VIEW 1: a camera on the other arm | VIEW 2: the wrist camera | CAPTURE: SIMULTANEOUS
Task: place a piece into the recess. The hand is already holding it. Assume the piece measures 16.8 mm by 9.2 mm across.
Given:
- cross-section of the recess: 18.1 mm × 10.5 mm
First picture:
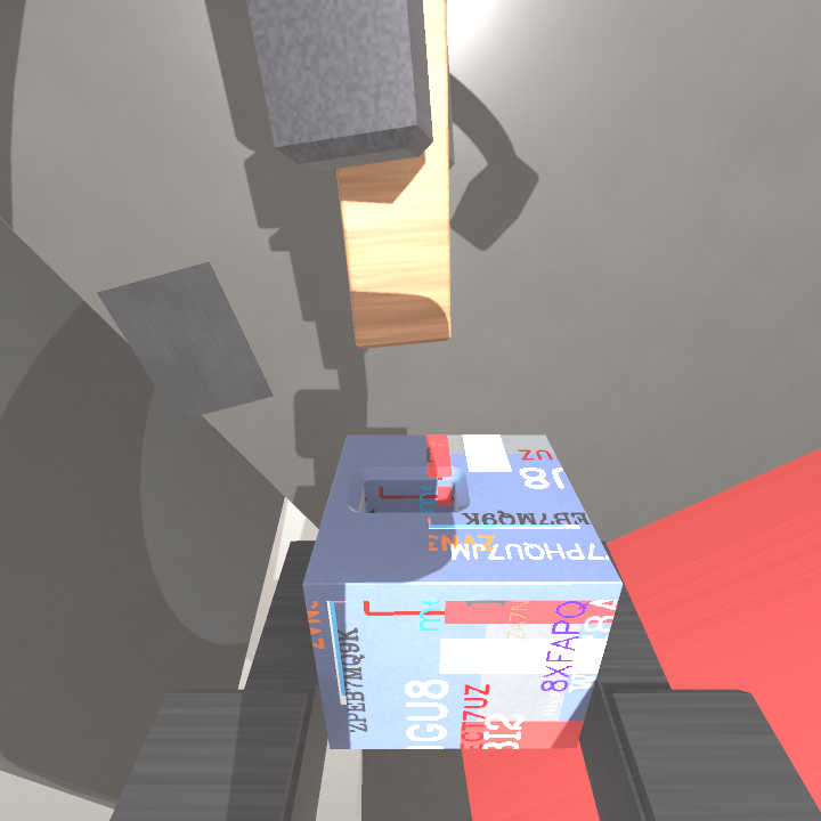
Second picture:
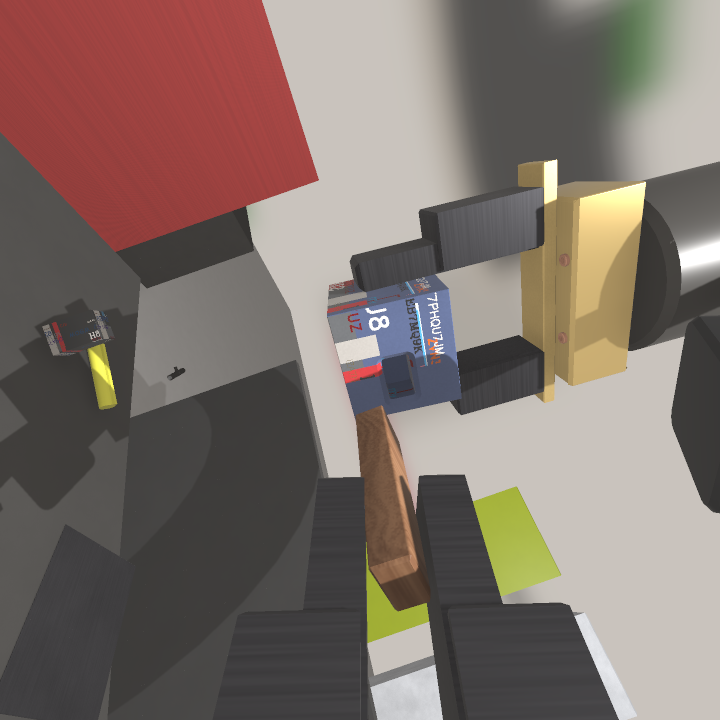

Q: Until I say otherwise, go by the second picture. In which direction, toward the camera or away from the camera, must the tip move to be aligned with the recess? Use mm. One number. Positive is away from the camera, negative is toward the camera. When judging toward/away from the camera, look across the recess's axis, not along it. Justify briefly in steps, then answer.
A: The second picture: tip at (377, 428), recess at (399, 379)
The first picture: tip at (401, 338), recess at (408, 487)
Let g be the gap along the axis, d the offset away from the second picture's camera, and s the offset to the right in the second picture
s ≈ -11.2 mm
In the second picture it looks 12.9 mm out along the axis: 0.5 g + 0.86 d + 0.07 s = 12.9
In the first picture it looks 27.0 mm out along the axis: 0.81 g + 0.01 d - 0.59 s = 27.0
Solving: g = 25.2 mm, d = 1.3 mm
So: -1.3
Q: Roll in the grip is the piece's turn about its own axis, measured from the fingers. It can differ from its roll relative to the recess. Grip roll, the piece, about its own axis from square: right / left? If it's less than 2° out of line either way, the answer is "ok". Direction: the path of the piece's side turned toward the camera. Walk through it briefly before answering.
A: Across its tip, its midline runs from (366, 432) to (389, 423)
Square in the fingers, that would run from (365, 428) to (389, 427)
So it's rolled about 20° left
So: left
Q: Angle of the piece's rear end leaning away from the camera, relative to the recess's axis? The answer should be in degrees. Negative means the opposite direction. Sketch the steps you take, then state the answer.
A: Tip at (377, 428)
50 mm back along its center line: (401, 576)
If it were straight, that would be at (400, 569)
The difference has a component of 6.6 px away from the camera
At about 3.12 px/mm, that's 6.6 / 3.12 = 2.1 mm
Its rear end leans asin(2.1 / 50) = 2° that way, so its tip points toward the camera
So: 2
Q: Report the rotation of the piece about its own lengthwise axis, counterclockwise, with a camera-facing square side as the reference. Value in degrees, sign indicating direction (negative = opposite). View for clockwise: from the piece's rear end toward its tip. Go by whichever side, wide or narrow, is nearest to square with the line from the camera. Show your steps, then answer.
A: Across its tip, its midline runs from (366, 432) to (389, 423)
Square to the camera, that would run from (365, 430) to (389, 426)
So it's rolled about 13° counterclockwise
So: 13
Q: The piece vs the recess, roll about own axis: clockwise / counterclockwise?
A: counterclockwise
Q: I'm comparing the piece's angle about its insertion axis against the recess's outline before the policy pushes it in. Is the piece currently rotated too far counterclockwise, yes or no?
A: Yes.
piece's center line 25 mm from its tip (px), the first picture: (391, 185)
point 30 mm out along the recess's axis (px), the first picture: (406, 330)
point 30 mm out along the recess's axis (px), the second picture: (413, 426)
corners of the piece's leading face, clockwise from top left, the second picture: (357, 414), (380, 406), (396, 440), (374, 448)
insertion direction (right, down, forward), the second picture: [-0.07, -0.44, 0.89]
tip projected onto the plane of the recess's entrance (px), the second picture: (371, 388)
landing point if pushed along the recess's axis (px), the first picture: (403, 455)
